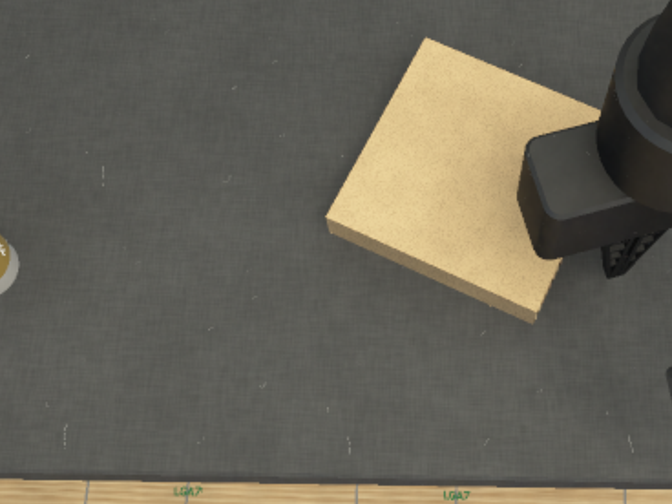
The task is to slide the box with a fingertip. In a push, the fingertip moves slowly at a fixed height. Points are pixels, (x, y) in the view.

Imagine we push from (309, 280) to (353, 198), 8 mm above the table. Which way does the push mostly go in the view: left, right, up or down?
up

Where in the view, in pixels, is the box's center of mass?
(477, 176)

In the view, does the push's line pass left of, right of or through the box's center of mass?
Left of it

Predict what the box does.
It slides, and turns clockwise by about 15° (seen from above).
